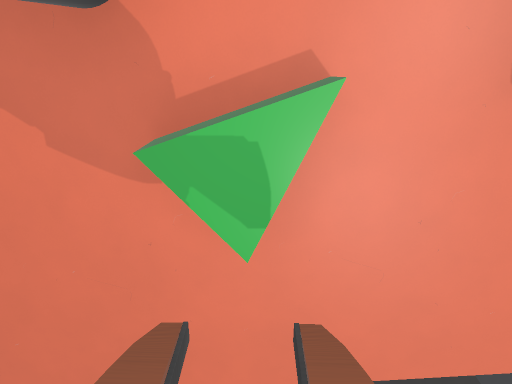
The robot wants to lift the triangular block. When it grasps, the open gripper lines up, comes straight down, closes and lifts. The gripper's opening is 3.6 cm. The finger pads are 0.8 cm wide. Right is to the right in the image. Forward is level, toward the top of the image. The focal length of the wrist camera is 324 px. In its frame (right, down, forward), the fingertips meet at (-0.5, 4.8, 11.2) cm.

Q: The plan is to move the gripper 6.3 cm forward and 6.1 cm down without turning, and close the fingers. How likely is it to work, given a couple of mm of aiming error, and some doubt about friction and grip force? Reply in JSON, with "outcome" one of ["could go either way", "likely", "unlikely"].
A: {"outcome": "unlikely"}

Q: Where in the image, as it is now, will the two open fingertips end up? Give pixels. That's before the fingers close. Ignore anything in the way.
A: (207, 120) and (286, 121)

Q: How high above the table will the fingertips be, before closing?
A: 2.2 cm

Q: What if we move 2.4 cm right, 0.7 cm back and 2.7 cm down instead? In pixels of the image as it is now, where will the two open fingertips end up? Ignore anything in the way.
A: (257, 297) and (341, 298)

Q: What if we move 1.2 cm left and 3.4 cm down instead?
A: (178, 272) and (258, 273)
